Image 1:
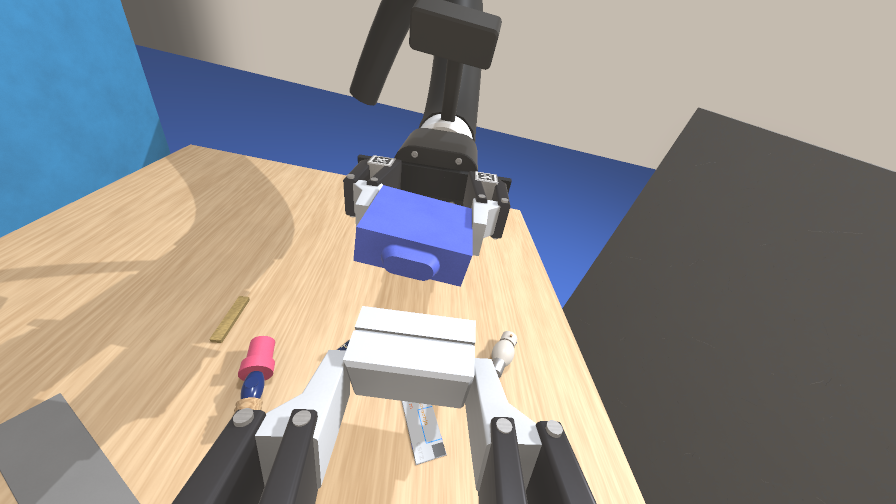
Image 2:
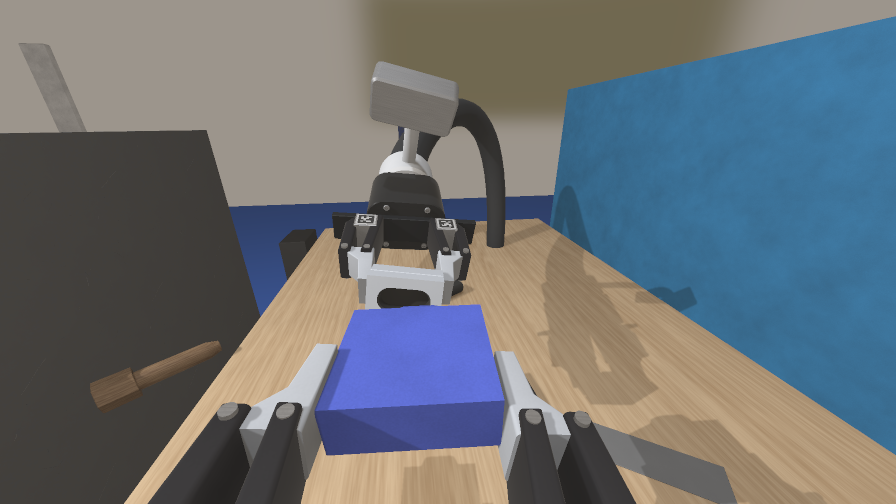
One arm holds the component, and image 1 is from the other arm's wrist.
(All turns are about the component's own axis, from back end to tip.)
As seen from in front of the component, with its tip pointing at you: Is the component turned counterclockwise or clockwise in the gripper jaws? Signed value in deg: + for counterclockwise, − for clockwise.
-7

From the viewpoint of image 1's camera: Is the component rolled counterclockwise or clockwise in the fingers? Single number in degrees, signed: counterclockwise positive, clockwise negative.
-7

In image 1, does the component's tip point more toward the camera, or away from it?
Toward

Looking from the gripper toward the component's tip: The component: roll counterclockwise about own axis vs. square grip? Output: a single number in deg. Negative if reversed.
+7
